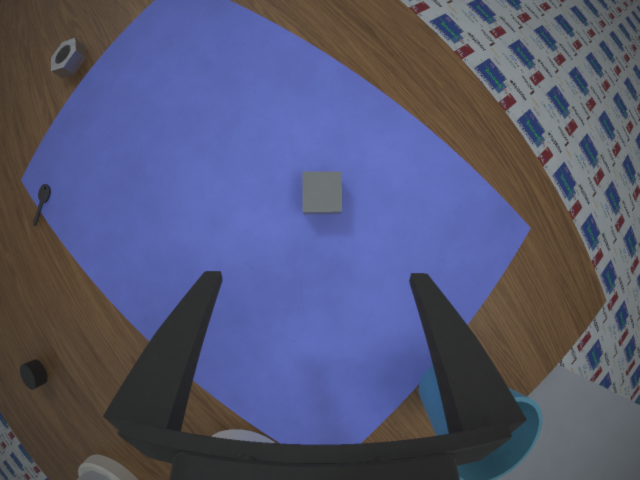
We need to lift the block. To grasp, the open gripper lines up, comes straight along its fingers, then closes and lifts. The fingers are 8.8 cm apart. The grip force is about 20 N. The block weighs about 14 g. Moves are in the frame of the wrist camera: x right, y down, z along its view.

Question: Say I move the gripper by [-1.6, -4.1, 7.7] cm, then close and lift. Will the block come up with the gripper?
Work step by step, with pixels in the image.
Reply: Open fingertips: [234, 206] and [357, 206]
Their height above the table: 1.2 cm
Way in: clear.
The fingers overlap it by 1.0 cm from their tips.
They meet a corner or a slope.
That's too steep for friction to hold.
Answer: No
